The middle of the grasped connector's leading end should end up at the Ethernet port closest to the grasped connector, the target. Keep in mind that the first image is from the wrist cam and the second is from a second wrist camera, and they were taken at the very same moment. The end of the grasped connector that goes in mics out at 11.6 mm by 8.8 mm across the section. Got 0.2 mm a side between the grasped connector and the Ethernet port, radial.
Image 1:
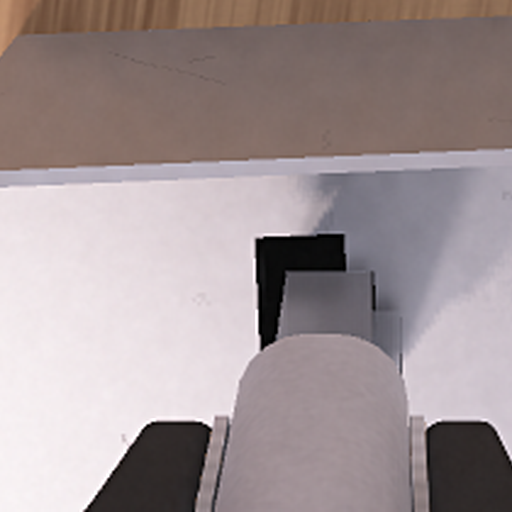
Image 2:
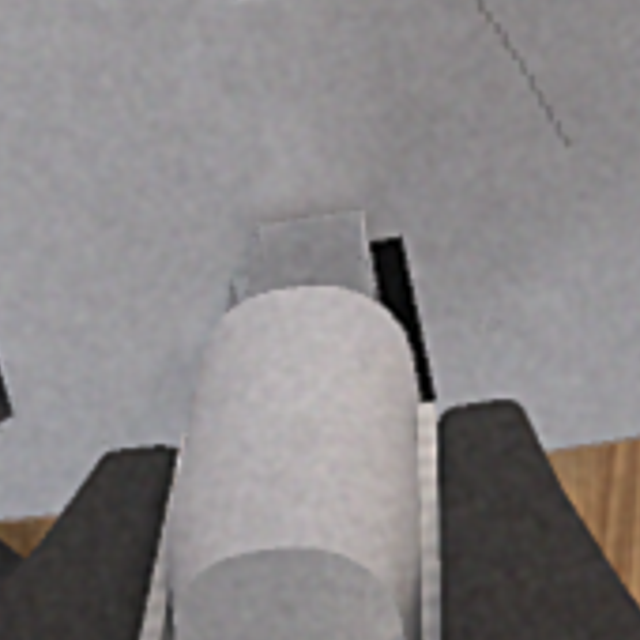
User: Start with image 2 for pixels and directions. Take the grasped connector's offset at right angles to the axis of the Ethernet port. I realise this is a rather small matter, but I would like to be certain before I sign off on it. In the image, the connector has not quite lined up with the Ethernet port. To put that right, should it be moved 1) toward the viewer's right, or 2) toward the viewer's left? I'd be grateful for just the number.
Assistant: 1
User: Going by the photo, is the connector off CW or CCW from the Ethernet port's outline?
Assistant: It's off 2° CW.
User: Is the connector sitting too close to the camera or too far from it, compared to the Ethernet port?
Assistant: Too close
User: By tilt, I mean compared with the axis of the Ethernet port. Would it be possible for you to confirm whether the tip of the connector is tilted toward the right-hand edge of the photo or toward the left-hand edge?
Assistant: It is tilted toward the left-hand edge.
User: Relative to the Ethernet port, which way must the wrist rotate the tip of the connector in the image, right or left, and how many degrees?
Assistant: Right, 2 degrees
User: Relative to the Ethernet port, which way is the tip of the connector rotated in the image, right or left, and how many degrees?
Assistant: Left, 2 degrees
